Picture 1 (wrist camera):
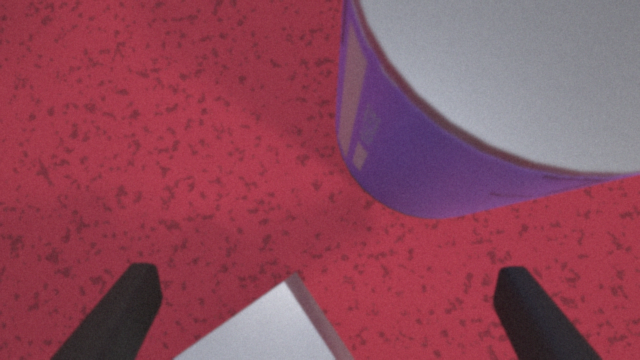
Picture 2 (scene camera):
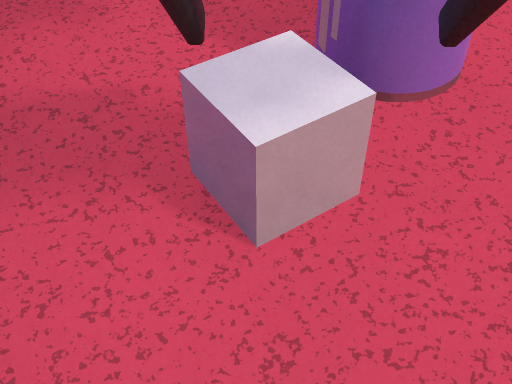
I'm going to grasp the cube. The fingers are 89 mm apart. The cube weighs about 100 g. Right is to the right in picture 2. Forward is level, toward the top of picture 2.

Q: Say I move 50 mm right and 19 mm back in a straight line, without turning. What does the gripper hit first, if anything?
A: The cube
